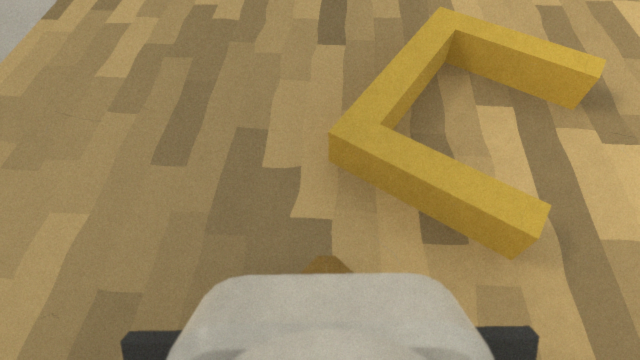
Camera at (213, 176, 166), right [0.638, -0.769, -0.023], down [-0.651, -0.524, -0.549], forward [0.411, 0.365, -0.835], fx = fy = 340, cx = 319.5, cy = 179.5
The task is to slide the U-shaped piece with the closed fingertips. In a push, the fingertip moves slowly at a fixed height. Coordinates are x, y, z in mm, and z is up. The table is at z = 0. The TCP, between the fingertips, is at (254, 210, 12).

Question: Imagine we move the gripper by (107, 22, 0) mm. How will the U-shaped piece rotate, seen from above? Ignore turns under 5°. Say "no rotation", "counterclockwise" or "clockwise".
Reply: clockwise

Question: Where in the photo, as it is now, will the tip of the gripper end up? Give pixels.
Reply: (408, 113)

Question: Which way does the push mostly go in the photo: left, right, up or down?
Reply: up

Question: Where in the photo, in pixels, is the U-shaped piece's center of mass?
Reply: (446, 100)

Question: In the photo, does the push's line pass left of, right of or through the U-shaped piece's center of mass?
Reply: Left of it

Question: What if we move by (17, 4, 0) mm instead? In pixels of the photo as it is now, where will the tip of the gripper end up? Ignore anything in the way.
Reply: (342, 234)

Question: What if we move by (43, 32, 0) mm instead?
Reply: (331, 171)
